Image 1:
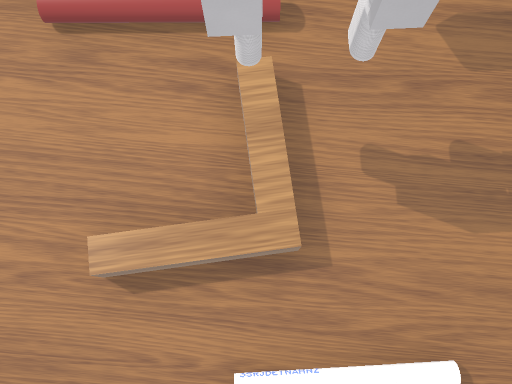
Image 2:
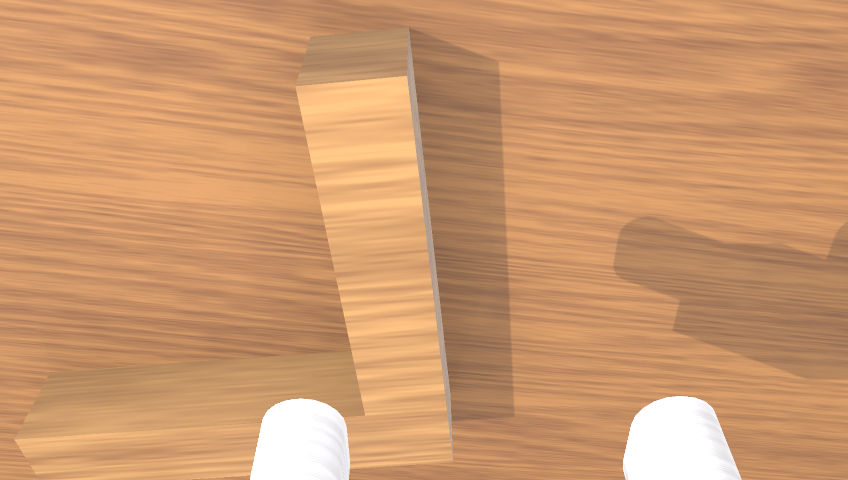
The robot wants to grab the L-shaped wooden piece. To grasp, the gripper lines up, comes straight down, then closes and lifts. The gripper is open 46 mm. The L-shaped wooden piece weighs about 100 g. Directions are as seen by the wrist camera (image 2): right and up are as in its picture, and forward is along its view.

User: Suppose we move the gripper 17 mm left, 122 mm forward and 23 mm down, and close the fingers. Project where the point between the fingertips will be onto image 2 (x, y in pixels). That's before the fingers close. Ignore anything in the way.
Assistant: [405, 416]

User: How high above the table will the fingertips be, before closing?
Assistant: 17 mm

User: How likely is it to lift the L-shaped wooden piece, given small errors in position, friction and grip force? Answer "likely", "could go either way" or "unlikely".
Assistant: unlikely

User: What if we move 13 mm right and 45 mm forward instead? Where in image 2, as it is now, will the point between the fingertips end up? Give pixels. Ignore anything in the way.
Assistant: [529, 389]

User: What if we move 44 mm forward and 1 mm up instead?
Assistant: [471, 387]

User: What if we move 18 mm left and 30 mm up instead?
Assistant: [378, 258]
